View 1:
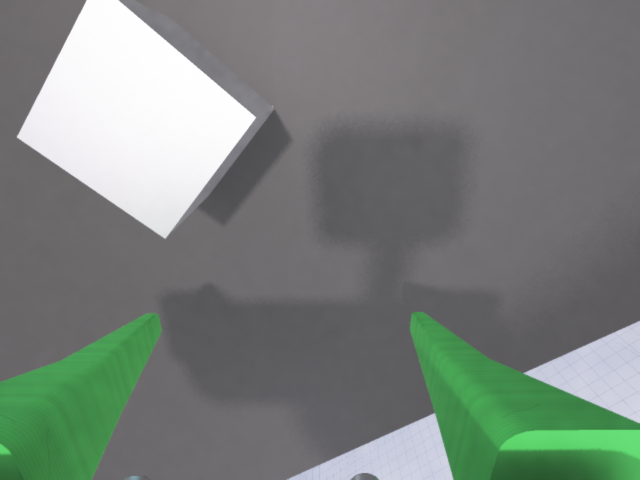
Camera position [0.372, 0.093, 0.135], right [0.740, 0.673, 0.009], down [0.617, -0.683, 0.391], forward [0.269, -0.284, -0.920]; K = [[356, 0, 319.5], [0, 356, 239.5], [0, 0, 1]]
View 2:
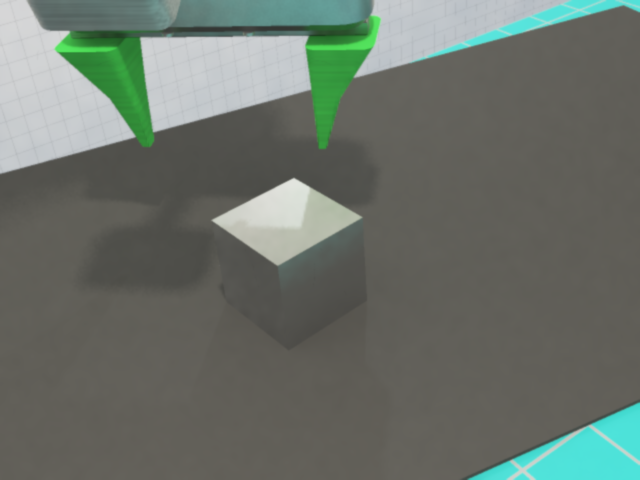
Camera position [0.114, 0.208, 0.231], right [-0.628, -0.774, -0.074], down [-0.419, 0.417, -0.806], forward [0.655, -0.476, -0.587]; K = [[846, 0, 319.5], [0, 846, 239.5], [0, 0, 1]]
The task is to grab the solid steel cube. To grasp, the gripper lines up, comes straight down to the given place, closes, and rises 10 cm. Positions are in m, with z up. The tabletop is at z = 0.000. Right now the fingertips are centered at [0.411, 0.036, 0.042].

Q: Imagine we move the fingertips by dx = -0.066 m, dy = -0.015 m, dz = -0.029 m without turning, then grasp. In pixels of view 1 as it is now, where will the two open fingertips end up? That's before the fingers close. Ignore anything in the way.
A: [8, 194] and [232, 194]

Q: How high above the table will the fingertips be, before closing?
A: 0.013 m

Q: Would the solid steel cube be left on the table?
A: Yes.

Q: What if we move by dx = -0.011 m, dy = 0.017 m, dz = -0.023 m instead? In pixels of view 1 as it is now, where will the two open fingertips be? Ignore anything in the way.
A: [185, 236] and [409, 235]

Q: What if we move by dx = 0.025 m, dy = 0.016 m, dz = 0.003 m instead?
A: [252, 339] and [504, 338]
